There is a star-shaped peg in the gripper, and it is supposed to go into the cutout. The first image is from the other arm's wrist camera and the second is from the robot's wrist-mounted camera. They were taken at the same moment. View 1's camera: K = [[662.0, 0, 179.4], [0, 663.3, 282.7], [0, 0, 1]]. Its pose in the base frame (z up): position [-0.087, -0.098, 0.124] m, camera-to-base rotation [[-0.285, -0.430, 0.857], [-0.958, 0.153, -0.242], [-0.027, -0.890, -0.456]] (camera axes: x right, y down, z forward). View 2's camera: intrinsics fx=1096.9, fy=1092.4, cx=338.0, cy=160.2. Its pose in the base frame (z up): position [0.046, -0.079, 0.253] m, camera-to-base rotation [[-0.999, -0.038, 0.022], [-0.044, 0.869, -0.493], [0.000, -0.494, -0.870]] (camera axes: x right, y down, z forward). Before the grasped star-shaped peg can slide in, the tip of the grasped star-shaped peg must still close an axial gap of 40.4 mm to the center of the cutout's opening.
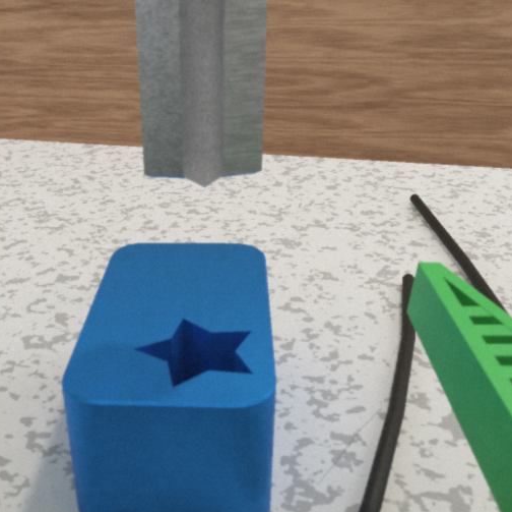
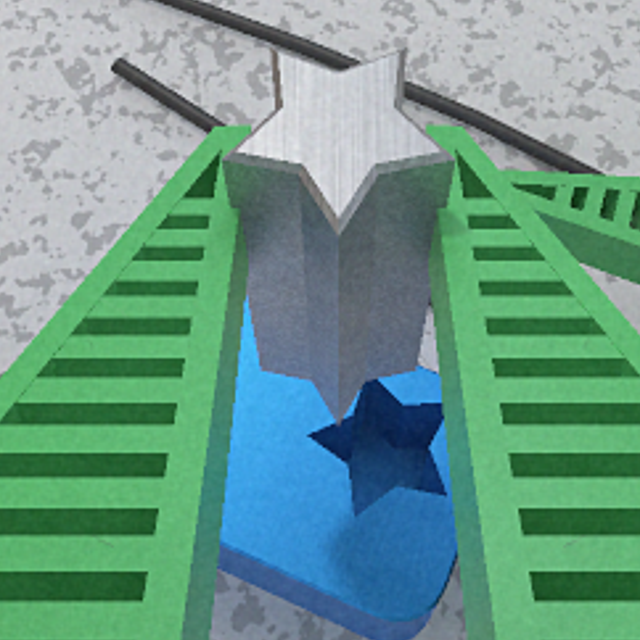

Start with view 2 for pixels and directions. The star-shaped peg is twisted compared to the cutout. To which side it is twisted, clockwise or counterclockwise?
Counterclockwise
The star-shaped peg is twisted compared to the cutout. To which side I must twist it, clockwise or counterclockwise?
Clockwise
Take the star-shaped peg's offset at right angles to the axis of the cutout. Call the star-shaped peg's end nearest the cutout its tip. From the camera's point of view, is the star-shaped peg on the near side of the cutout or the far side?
The far side.
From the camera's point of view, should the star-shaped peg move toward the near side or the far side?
Toward the near side.
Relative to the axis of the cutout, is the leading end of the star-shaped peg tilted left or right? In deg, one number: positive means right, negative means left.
0
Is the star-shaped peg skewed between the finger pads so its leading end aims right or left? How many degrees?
0 deg
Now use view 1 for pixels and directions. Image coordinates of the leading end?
(202, 170)
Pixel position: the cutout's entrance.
(198, 350)
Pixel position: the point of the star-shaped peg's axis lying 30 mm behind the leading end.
(200, 26)
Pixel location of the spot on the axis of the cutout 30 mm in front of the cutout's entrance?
(196, 232)
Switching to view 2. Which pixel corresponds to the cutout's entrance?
(385, 442)
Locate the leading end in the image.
(338, 348)
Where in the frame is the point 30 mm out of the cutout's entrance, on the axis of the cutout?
(392, 396)
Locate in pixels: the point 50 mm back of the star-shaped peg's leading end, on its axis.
(338, 213)
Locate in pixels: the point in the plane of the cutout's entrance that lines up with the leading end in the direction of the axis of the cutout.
(338, 418)
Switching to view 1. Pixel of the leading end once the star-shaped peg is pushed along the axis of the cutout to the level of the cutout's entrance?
(204, 327)
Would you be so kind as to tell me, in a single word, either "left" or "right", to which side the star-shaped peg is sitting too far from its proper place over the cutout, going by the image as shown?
right
